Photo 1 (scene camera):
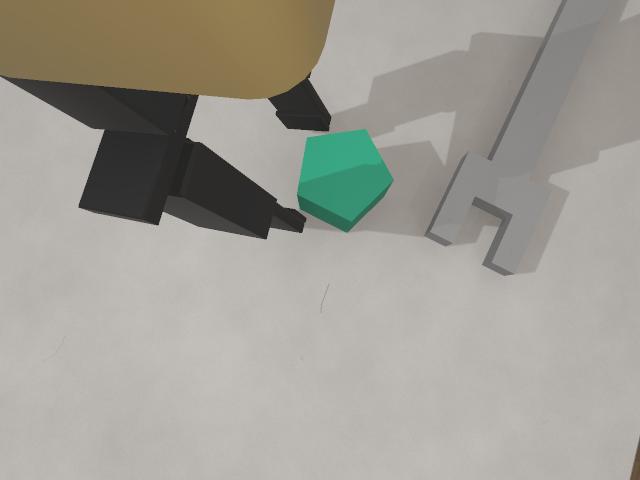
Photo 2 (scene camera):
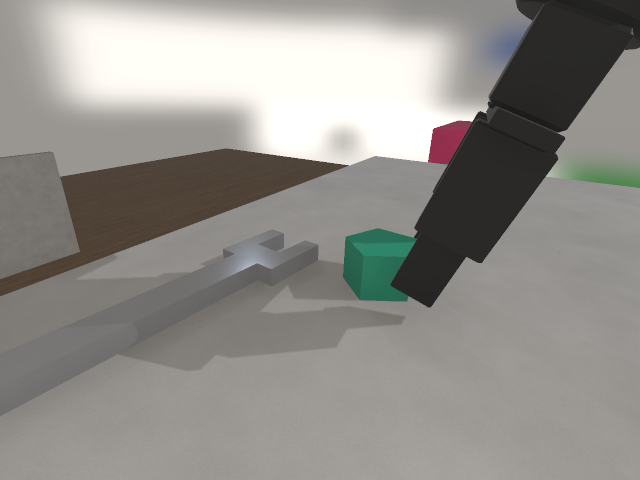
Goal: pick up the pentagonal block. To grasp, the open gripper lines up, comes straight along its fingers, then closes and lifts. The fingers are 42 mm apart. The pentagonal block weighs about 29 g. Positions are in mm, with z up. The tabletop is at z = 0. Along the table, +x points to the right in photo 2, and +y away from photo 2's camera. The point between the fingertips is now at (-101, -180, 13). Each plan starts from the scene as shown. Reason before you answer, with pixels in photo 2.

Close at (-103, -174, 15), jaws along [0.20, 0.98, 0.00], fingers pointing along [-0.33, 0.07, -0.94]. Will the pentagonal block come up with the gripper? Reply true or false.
Open fingertips: (412, 281) and (410, 248)
Their height above the table: 15 mm
Way in: clear.
The fingers overlap it by 12 mm from their tips.
Width at the pads: 32 mm
Once gripped, the pads press on it about 20° from head-on.
Weight: about 29 g
Center of mass: (381, 263)
The pads can hold that.
Answer: true

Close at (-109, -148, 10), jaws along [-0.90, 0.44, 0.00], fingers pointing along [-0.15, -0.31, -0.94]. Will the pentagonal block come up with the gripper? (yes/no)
Open fingertips: (360, 245) and (424, 258)
Their height above the table: 10 mm
Way in: clear.
The fingers overlap it by 10 mm from their tips.
They meet a corner or a slope.
That's too steep for friction to hold.
Answer: no

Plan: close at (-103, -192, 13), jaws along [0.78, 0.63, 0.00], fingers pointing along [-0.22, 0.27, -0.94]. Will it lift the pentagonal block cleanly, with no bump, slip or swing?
Open fingertips: (393, 295) and (442, 271)
Their height above the table: 13 mm
Way in: clear.
The fingers overlap it by 11 mm from their tips.
They only catch its edge, so the first finger pushes it aside.
Answer: No
